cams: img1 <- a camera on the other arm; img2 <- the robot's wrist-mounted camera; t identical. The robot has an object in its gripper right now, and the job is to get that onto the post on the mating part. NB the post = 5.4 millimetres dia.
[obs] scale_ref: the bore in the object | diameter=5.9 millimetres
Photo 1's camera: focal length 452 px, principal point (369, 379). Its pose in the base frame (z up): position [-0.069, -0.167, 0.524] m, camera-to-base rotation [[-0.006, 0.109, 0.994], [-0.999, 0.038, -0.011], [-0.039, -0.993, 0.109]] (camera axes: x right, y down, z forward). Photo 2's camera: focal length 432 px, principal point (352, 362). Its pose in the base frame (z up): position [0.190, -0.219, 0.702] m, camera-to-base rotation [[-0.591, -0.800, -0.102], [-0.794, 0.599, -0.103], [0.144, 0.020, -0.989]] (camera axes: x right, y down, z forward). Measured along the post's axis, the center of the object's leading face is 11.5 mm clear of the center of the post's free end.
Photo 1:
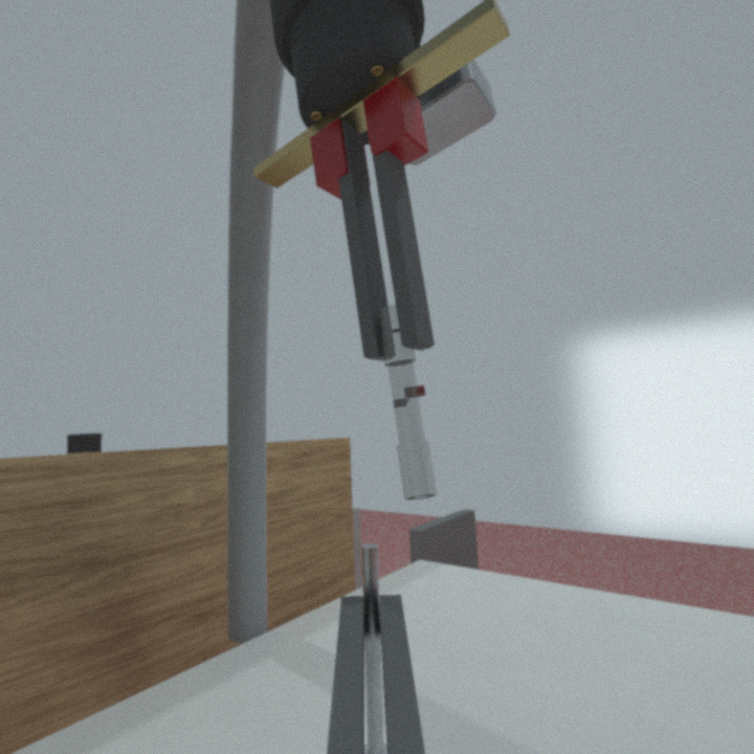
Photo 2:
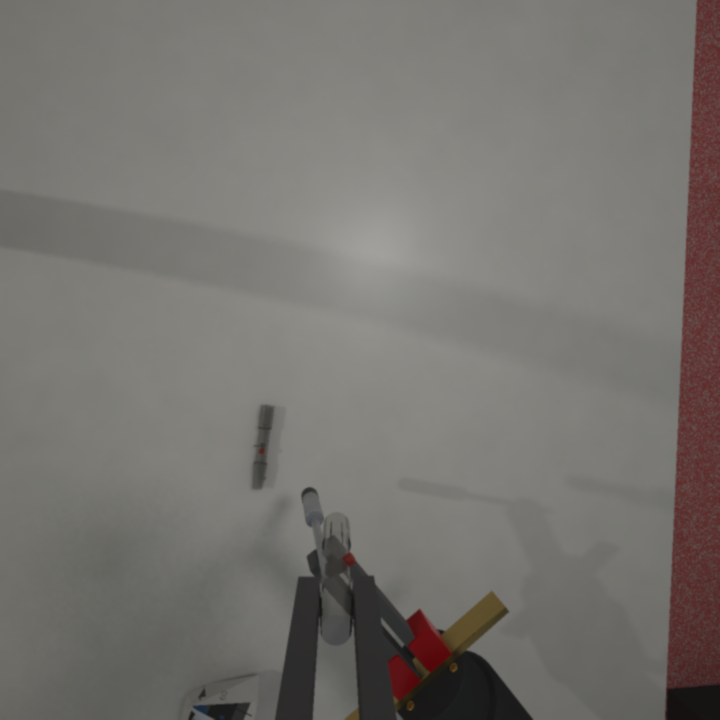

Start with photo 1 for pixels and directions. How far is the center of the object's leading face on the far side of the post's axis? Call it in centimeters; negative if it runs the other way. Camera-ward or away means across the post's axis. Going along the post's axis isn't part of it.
2.3
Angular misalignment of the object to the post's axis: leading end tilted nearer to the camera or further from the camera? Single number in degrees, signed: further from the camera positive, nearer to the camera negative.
-5
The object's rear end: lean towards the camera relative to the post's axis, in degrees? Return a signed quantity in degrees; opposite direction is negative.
-5
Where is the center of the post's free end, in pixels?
(369, 545)
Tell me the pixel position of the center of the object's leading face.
(420, 497)
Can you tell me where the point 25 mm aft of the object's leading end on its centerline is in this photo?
(411, 433)
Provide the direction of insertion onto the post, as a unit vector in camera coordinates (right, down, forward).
[0.03, 1.00, -0.07]
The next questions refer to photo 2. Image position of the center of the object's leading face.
(336, 524)
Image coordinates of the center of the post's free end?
(326, 572)
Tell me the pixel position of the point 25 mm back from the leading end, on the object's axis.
(336, 549)
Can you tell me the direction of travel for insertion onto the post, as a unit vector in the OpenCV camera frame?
[-0.18, -0.05, 0.98]
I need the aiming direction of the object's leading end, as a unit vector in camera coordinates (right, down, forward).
[-0.04, -0.04, 1.00]
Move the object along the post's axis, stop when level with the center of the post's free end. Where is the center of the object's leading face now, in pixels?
(333, 515)
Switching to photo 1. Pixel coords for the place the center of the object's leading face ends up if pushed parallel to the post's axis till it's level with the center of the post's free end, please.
(422, 527)
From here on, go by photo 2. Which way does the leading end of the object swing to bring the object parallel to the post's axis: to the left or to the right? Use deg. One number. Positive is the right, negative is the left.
-8
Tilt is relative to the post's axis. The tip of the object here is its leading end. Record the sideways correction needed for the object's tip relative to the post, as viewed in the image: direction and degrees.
Left, 8°
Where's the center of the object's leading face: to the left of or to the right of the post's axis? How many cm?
1.1 cm right
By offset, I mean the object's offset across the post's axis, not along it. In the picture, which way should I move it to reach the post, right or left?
left
